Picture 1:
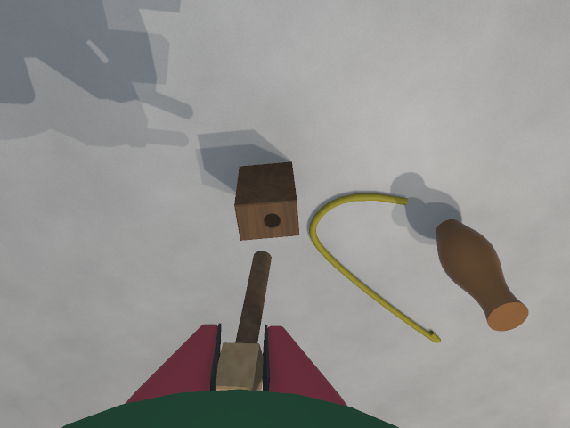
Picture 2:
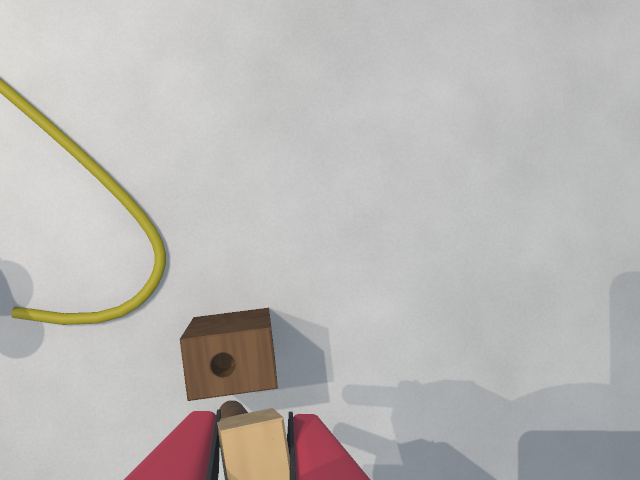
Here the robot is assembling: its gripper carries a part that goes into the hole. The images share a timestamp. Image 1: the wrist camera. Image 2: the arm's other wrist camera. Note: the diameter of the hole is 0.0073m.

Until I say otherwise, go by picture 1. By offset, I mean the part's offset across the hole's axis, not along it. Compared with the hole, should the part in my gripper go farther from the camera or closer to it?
It should go farther from the camera.
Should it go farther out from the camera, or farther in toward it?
Farther out from the camera, 4.7 mm.
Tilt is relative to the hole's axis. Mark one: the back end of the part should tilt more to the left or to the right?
right
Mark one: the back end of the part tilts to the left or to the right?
left
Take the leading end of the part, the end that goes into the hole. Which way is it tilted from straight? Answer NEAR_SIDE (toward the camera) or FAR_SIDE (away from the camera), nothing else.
NEAR_SIDE
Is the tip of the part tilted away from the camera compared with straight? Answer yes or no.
no
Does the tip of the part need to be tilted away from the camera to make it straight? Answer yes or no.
yes
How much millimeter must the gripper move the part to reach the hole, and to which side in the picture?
3.8 mm to the right
